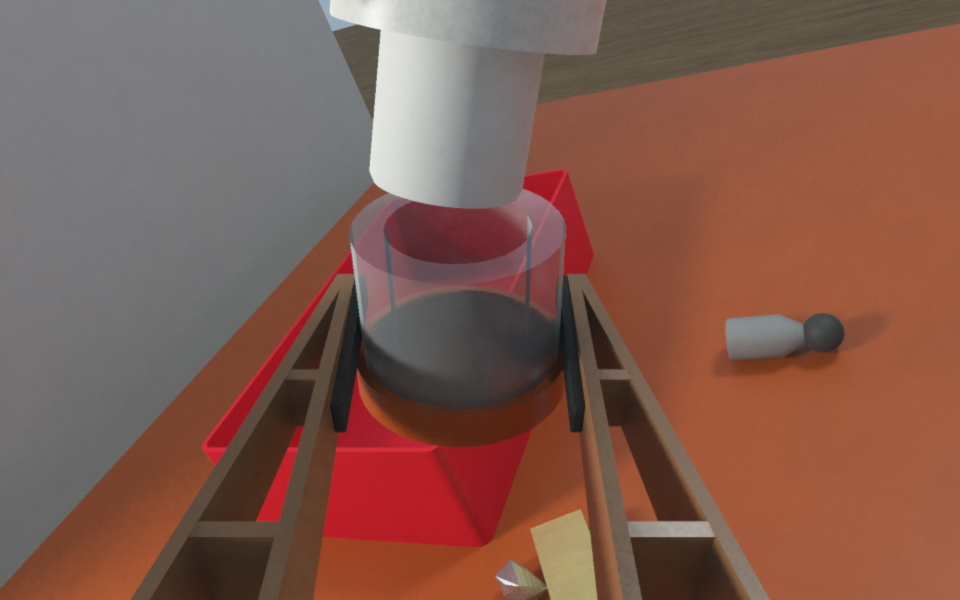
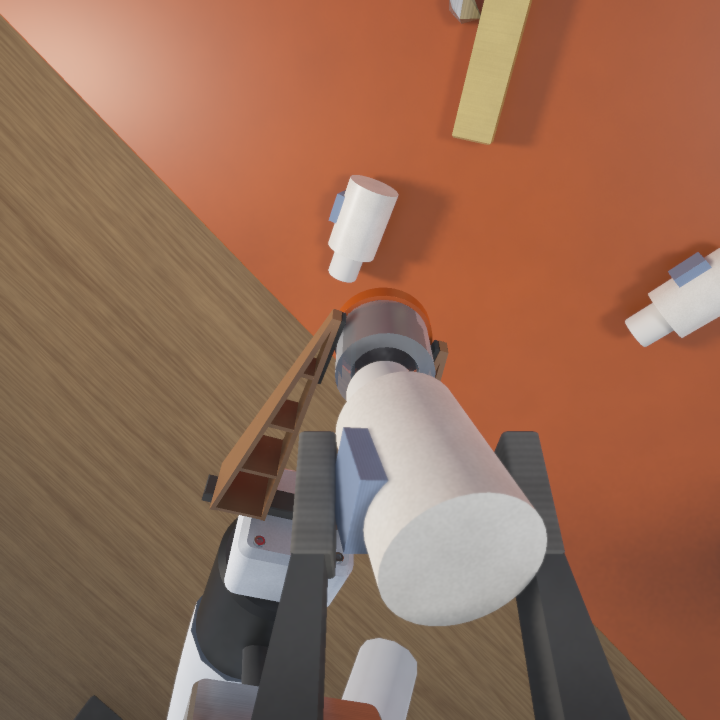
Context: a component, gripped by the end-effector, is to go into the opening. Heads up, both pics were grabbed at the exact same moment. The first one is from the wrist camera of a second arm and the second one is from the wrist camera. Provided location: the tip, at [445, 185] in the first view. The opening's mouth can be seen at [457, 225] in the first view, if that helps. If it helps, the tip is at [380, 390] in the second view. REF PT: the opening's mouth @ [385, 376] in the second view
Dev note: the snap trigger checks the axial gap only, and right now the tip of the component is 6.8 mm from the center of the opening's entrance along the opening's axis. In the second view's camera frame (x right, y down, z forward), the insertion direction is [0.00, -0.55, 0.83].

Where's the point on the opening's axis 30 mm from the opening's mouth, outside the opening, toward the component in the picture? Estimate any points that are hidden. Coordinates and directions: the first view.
[450, 7]
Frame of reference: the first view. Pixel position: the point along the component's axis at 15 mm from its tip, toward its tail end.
[459, 73]
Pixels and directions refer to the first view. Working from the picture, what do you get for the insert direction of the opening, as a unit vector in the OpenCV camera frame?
[0.01, 0.82, 0.57]
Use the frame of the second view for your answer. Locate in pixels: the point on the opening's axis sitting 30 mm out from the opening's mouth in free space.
[389, 442]
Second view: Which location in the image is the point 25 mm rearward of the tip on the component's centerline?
[403, 438]
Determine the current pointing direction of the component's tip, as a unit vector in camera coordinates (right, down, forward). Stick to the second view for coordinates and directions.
[-0.20, -0.43, 0.88]
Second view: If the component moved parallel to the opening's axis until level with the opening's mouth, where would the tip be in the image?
[379, 377]
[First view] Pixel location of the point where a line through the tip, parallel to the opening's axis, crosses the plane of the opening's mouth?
[447, 229]
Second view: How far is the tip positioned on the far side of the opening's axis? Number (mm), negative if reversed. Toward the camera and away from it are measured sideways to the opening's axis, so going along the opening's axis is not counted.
0.4
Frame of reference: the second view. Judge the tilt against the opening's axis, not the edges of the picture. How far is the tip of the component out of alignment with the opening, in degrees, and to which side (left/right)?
12.1 degrees, left
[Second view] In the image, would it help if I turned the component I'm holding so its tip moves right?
Yes
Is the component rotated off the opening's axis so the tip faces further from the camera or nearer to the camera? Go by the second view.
Further
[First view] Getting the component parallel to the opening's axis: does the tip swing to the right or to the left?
Right
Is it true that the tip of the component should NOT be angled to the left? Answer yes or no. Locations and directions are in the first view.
yes
